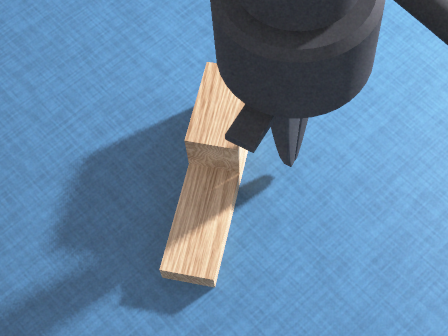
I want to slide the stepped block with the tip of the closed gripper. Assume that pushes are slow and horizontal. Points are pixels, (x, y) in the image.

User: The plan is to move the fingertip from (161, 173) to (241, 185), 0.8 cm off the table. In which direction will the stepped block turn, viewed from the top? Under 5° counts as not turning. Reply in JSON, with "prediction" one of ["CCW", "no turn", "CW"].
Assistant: {"prediction": "CCW"}
